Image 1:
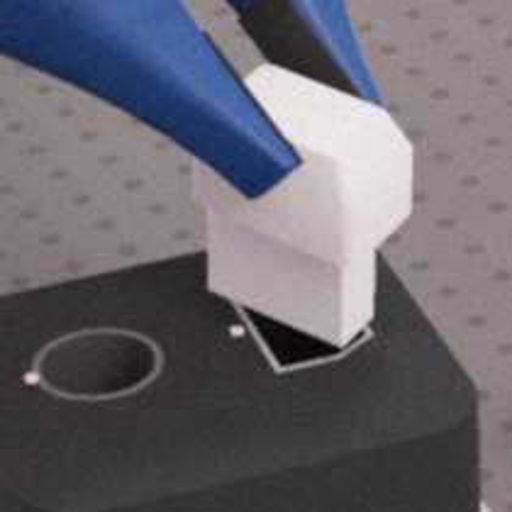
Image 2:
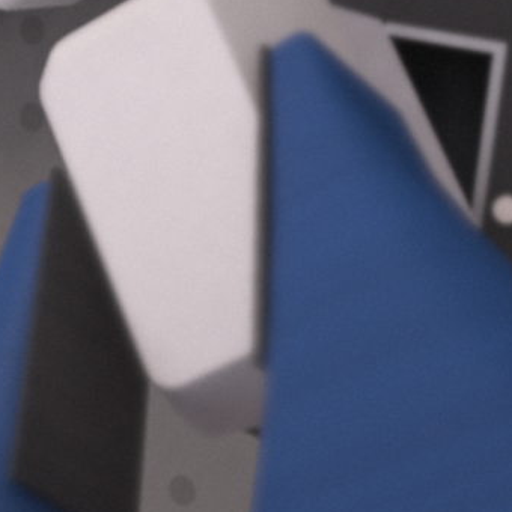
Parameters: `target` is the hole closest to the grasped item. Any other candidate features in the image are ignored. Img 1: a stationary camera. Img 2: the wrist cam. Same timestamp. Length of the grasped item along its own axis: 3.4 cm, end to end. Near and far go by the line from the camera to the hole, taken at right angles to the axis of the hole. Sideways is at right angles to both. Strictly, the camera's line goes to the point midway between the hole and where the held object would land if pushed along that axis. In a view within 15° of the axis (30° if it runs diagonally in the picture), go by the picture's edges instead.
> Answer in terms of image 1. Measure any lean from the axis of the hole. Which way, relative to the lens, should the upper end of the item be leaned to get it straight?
Away from the lens
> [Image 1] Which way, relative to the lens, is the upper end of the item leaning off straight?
Toward the lens
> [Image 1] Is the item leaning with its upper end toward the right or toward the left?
Its upper end is leaning toward the right.
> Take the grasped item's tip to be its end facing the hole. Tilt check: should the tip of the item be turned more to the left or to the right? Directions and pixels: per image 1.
right
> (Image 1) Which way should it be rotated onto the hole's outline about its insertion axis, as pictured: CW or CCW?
CW
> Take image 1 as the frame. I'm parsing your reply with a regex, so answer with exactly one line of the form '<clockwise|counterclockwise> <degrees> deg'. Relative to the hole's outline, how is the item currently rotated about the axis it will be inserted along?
counterclockwise 37.2 deg
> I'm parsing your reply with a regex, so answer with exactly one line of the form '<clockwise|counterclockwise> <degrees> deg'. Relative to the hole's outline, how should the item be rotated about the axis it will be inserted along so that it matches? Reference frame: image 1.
clockwise 37.2 deg
